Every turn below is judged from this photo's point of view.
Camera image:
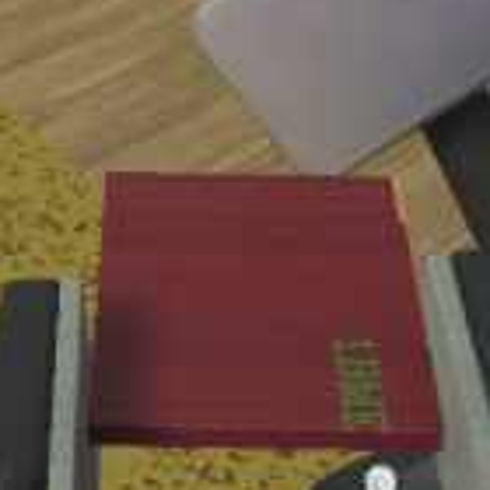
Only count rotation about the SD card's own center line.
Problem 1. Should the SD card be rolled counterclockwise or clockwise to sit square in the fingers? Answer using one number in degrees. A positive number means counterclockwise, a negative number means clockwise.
5

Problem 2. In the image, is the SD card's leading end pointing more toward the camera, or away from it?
away

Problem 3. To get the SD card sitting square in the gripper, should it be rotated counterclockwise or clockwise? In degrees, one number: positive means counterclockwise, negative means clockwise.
5
